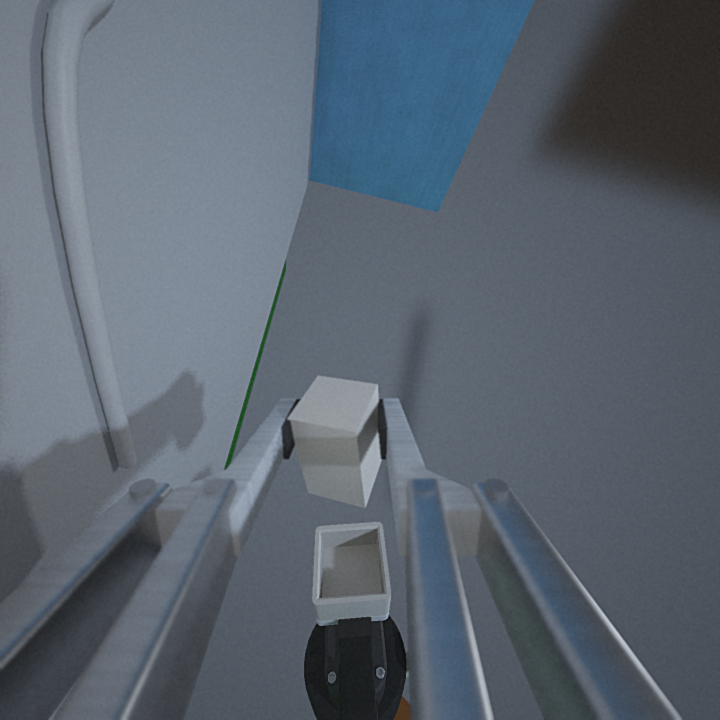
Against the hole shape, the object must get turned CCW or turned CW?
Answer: CCW
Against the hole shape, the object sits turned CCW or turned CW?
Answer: CW
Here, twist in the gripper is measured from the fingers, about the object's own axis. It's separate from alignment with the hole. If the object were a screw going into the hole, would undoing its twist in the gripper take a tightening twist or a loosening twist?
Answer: It would take a loosening twist of 18 degrees.
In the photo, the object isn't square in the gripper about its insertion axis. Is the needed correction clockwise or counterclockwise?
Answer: Counterclockwise
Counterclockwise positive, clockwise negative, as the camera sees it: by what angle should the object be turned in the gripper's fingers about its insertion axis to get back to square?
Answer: 18°
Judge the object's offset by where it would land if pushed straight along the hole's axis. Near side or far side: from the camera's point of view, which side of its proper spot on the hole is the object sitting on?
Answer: Far side
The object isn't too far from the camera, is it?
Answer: Yes, it is.
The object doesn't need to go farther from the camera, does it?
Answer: No, it doesn't.
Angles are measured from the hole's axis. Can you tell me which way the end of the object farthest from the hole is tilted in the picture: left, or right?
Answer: Left
